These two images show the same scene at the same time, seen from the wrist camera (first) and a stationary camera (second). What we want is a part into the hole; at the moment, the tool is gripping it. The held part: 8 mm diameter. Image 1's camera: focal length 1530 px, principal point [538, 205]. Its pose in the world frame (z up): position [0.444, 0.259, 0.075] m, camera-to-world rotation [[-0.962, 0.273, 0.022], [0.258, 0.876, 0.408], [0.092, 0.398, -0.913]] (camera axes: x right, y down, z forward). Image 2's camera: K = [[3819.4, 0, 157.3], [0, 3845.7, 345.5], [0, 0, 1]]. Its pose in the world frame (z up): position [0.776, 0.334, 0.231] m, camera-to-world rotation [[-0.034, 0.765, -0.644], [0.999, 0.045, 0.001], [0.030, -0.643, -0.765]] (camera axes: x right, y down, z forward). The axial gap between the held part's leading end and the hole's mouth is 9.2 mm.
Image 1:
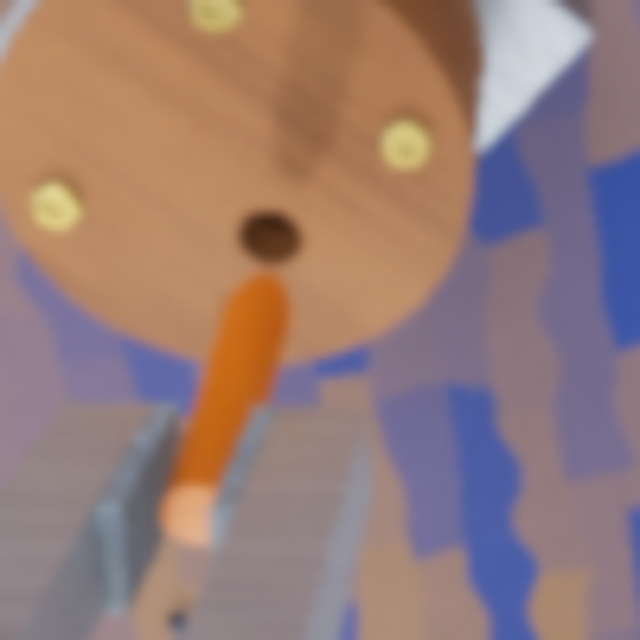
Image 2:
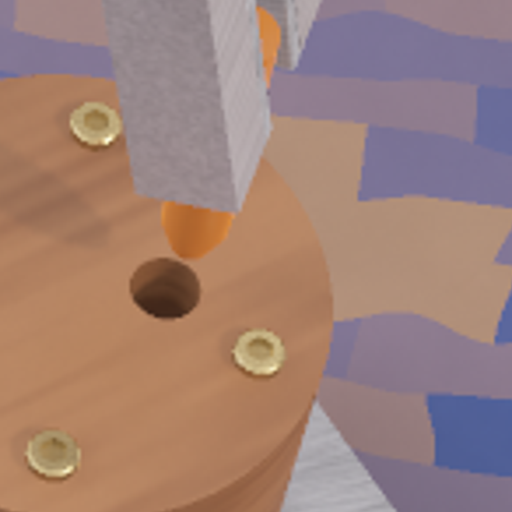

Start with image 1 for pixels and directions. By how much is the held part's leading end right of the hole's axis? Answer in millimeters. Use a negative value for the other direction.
1.3

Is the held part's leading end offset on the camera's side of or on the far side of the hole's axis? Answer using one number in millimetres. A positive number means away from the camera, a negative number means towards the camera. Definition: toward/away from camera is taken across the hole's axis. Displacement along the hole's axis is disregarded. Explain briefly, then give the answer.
Image 1: leading end at [266, 287], hole at [270, 238]
Image 2: leading end at [189, 243], hole at [165, 288]
Let g be the gap along the axis, d the offset away from image 1's camera, and s the offset to the right in image 1
s ≈ 1.3 mm
In image 1 it looks 6.1 mm out along the axis: 0.56 g + 0.83 d = 6.1
In image 2 it looks 5.7 mm out along the axis: 0.55 g - 0.36 d + 0.75 s = 5.7
Solving: g = 9.3 mm, d = 1.1 mm
=> 1.1

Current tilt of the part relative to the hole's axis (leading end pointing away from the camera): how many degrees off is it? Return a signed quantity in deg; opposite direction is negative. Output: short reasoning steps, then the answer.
Leading end at [266, 287]
30 mm back along its center line: [219, 446]
If it were straight, that would be at [218, 444]
The difference has a component of 1.8 px away from the camera
At about 7.09 px/mm, that's 1.8 / 7.09 = 0.3 mm
Its rear end leans asin(0.3 / 30) = 1° that way, so its leading end points towards the camera
=> -1

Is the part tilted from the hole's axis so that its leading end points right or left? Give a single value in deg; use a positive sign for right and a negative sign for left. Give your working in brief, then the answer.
Leading end at [266, 287]
30 mm back along its center line: [219, 446]
If it were straight, that would be at [218, 444]
The difference has a component of 1.6 px right
At about 9.4 px/mm, that's 1.6 / 9.4 = 0.2 mm
Its rear end leans asin(0.2 / 30) = 0° that way
=> 0
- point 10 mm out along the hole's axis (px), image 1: [256, 281]
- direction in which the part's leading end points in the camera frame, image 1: [0.02, -0.52, 0.85]
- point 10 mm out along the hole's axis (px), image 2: [176, 241]
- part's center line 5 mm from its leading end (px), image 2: [195, 219]
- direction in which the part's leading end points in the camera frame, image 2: [-0.13, 0.52, 0.84]
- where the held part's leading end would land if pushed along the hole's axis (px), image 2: [179, 286]
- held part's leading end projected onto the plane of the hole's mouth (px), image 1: [278, 247]

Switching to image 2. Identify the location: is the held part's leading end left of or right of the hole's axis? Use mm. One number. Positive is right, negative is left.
1.6

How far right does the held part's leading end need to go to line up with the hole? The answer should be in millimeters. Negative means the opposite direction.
-1.6
